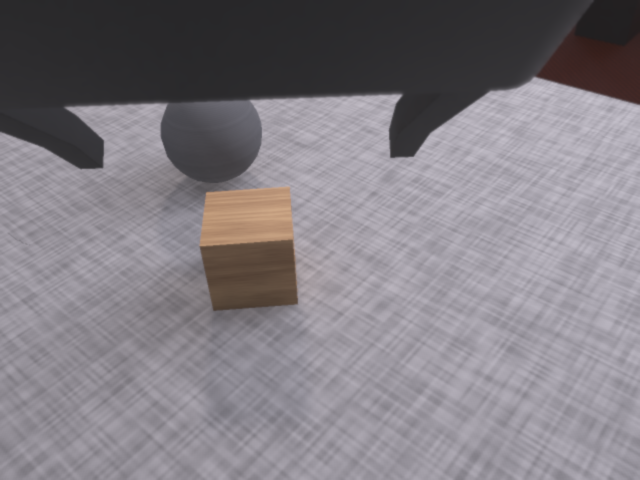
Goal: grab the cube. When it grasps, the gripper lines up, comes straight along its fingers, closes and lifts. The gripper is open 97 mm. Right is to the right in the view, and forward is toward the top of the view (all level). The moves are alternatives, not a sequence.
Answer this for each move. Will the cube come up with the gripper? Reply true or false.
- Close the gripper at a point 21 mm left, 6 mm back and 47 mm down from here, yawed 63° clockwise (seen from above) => false
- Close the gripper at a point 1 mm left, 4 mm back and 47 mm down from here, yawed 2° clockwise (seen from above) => true
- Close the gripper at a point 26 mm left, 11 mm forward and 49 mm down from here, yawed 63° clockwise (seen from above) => false
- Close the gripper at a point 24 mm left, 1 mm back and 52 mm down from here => true
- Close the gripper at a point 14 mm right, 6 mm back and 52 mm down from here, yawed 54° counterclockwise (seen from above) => false
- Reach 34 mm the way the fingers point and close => false
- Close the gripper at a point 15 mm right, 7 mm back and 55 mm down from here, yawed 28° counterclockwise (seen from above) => false
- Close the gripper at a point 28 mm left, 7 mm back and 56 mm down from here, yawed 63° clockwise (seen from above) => false
